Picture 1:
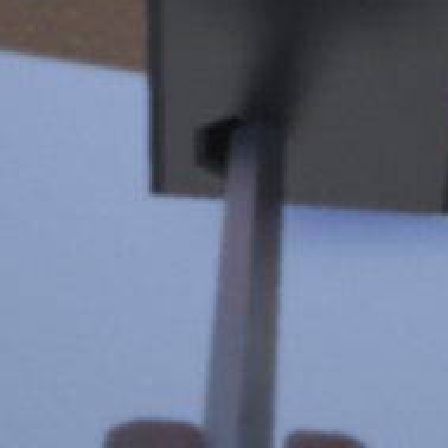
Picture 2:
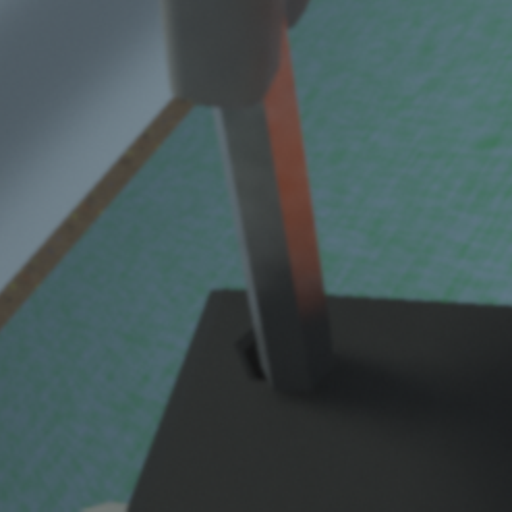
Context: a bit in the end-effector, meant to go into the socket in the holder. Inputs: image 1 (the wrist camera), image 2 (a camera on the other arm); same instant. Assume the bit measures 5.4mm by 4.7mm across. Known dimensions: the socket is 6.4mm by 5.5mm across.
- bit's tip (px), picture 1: (259, 140)
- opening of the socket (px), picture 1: (232, 148)
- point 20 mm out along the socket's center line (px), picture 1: (194, 337)
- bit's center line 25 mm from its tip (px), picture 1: (239, 422)
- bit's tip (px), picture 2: (299, 367)
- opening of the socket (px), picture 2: (284, 347)
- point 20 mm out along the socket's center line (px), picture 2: (285, 116)
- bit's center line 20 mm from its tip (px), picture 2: (260, 139)
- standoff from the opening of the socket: 0 mm
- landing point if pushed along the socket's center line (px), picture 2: (298, 372)
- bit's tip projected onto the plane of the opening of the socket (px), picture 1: (259, 137)

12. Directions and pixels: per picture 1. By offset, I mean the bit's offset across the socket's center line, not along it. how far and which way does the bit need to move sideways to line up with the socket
2 mm left

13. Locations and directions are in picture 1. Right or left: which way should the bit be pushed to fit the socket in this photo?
It should be pushed to the left.

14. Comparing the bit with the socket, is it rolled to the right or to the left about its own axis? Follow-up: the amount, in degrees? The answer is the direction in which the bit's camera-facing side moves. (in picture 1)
right, 1 degree

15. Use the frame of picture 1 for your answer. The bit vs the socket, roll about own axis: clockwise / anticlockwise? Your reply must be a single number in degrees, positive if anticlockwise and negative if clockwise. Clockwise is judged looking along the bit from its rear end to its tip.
-1

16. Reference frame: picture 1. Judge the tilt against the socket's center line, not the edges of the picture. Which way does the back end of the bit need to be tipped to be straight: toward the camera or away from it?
The back end needs to be tipped toward the camera.

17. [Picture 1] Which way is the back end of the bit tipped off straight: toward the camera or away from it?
The back end is tipped away from the camera.

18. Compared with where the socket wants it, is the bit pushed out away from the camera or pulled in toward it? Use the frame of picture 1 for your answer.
Pulled in

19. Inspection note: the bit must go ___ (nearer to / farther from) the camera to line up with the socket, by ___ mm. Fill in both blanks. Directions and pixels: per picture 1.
Farther from, 2 mm

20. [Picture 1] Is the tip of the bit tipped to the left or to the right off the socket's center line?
left

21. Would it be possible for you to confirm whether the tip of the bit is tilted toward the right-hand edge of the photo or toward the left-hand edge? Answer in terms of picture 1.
It is tilted toward the left-hand edge.

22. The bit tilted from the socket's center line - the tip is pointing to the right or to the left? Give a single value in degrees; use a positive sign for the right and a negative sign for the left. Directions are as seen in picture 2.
7

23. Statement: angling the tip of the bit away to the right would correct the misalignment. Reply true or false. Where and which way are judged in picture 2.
false

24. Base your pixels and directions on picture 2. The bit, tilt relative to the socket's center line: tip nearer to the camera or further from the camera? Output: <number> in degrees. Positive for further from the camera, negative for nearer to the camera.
2

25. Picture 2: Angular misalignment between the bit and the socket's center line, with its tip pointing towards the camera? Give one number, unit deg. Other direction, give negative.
-2
